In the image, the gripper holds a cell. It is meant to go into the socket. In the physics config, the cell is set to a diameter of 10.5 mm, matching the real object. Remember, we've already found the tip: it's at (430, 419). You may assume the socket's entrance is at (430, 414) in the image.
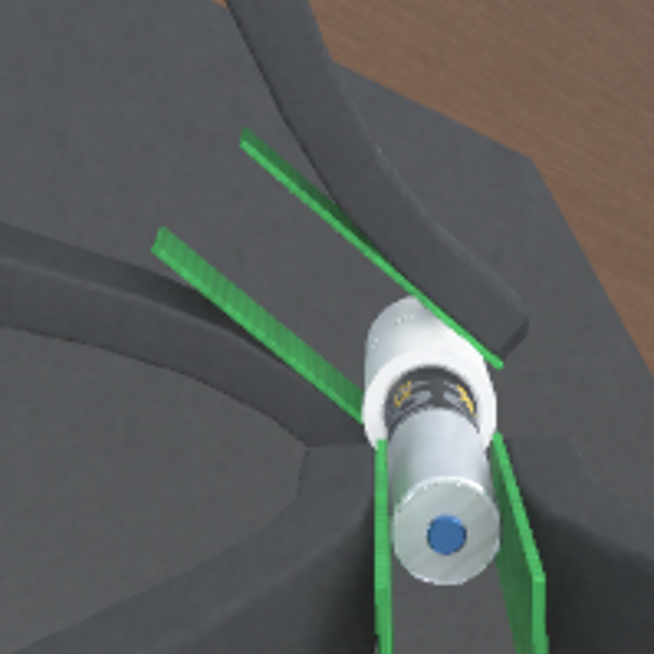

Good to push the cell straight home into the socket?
Yes. It's lined up and straight, so guide it straight in.
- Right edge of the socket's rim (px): (477, 413)
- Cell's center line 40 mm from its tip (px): (444, 519)
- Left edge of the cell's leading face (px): (388, 419)
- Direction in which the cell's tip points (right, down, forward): [-0.02, -0.29, 0.96]
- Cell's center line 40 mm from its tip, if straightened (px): (444, 518)
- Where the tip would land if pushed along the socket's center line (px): (430, 416)
